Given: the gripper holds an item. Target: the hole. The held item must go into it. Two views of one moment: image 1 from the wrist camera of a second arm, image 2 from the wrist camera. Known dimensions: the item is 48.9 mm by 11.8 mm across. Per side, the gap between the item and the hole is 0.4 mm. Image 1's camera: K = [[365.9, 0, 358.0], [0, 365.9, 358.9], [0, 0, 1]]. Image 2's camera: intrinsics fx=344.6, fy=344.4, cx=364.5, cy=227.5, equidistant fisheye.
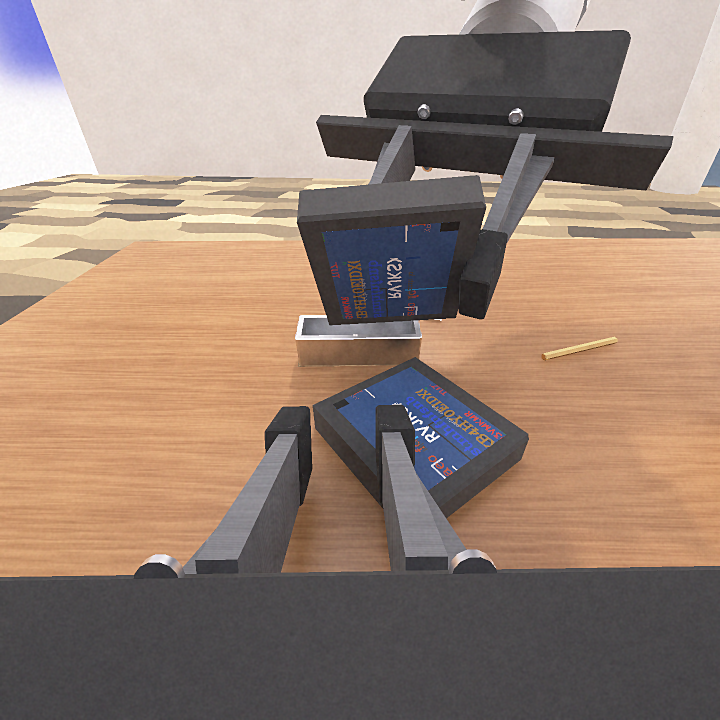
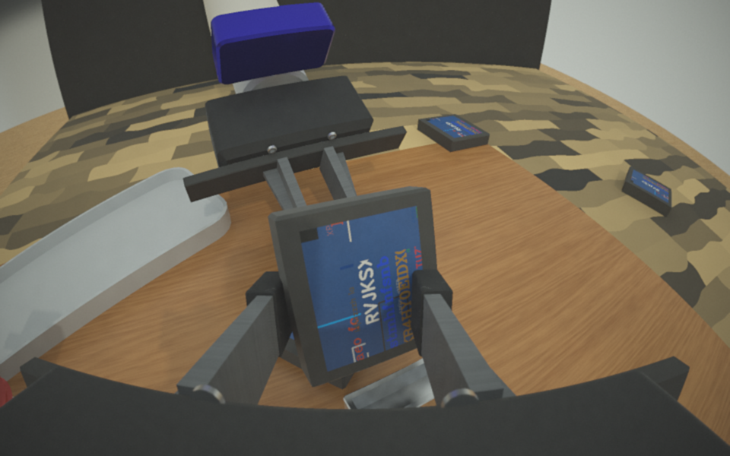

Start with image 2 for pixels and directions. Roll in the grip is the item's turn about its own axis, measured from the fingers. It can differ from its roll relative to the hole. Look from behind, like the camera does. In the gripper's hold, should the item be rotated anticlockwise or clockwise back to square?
It should be rotated clockwise by 25 degrees.
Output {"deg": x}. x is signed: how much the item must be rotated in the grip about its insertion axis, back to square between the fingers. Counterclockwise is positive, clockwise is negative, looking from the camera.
{"deg": -25}
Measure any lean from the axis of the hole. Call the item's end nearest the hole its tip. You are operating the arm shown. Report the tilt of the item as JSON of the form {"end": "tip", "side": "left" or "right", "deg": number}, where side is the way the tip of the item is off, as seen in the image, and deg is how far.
{"end": "tip", "side": "right", "deg": 8}
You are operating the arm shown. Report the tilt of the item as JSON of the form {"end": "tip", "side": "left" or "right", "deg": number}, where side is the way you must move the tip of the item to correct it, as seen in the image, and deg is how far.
{"end": "tip", "side": "left", "deg": 8}
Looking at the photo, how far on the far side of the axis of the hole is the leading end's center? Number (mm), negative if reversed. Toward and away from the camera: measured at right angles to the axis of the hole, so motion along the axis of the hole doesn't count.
0.6
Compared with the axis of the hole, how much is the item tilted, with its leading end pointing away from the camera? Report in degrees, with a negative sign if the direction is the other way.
-20
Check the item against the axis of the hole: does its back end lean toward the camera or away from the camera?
away
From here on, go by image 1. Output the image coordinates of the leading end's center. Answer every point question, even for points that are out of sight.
(391, 310)
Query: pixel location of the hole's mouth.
(358, 325)
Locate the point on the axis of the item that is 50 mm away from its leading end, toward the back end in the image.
(388, 210)
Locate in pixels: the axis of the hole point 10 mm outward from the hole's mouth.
(358, 307)
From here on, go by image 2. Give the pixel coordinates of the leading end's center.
(374, 356)
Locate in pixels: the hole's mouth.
(418, 382)
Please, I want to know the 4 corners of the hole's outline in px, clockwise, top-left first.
(351, 398), (458, 343), (478, 364), (367, 425)
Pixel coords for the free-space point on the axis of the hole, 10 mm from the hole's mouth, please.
(420, 368)
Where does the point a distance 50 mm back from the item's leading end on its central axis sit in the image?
(353, 214)
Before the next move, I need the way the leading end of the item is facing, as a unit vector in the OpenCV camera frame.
[0.13, 0.97, 0.21]
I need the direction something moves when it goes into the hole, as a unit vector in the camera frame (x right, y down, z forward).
[0.04, 0.83, 0.55]
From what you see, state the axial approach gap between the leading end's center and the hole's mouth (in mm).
15.1 mm
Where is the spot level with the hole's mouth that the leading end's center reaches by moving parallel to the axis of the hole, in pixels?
(374, 378)
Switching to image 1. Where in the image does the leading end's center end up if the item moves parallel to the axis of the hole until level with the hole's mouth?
(389, 339)
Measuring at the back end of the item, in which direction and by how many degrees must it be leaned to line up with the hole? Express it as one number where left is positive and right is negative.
-4°
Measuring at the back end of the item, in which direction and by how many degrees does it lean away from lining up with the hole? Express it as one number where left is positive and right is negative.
+4°
